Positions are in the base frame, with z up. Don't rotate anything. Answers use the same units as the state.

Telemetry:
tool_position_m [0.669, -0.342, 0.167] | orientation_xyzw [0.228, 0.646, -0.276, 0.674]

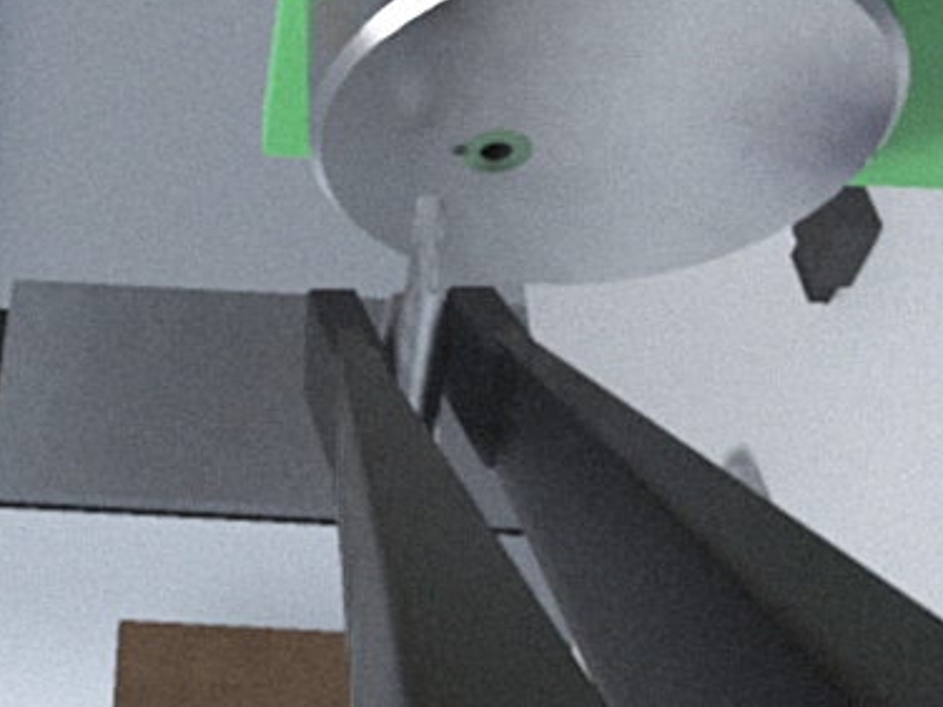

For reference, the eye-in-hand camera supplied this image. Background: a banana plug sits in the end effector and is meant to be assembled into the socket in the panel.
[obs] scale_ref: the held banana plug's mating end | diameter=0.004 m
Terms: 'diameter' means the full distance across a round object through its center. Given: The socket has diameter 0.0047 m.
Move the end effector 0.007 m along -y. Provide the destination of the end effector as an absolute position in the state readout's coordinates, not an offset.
[0.669, -0.349, 0.167]
